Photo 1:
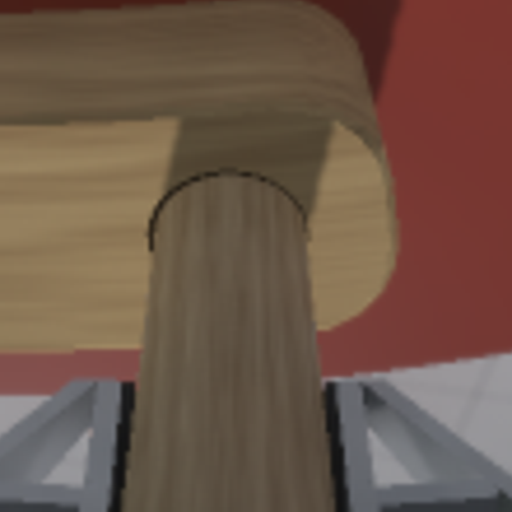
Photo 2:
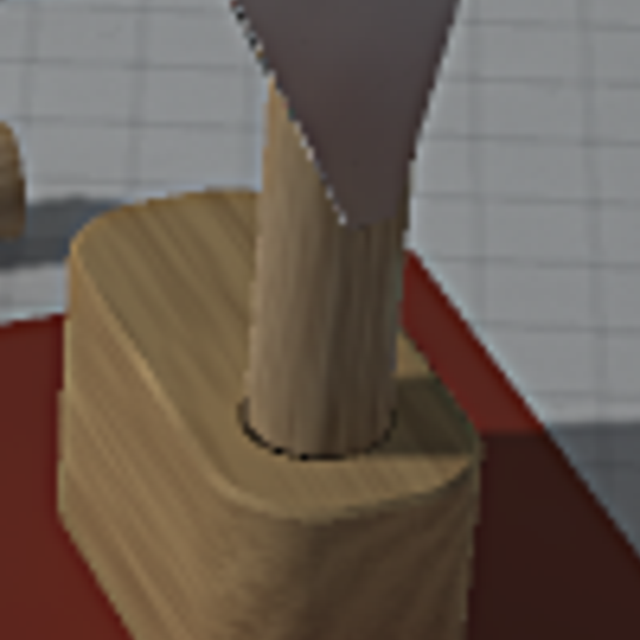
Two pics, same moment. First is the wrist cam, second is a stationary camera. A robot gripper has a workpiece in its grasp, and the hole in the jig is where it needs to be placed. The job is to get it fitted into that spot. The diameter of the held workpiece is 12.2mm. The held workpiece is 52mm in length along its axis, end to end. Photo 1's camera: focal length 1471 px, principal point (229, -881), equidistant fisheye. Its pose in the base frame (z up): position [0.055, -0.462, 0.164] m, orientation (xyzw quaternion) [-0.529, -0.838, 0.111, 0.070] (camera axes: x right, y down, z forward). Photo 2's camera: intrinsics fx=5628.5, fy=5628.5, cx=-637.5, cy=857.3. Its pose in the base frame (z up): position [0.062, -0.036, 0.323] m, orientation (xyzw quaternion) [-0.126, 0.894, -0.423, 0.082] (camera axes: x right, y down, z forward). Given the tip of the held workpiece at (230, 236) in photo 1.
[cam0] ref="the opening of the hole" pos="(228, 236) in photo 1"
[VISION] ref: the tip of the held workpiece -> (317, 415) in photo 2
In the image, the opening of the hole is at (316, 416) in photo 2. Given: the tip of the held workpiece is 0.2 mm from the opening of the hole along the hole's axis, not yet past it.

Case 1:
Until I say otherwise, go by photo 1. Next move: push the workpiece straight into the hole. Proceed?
Yes. It's lined up and straight, so slide it straight in.
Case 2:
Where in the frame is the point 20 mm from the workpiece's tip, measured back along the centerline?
(229, 359)
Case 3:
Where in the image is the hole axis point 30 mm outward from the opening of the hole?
(227, 435)
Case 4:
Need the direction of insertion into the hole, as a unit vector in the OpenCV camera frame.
[0.00, 0.26, 0.97]
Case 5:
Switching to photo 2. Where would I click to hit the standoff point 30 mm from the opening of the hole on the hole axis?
(340, 112)
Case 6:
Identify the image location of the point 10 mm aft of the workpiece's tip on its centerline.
(325, 317)
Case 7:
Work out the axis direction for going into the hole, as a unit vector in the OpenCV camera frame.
[0.04, 0.78, 0.63]
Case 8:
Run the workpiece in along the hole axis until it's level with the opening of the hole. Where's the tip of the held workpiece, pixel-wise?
(317, 417)
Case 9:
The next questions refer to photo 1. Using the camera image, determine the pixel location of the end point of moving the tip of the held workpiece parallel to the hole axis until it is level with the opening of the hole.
(230, 235)
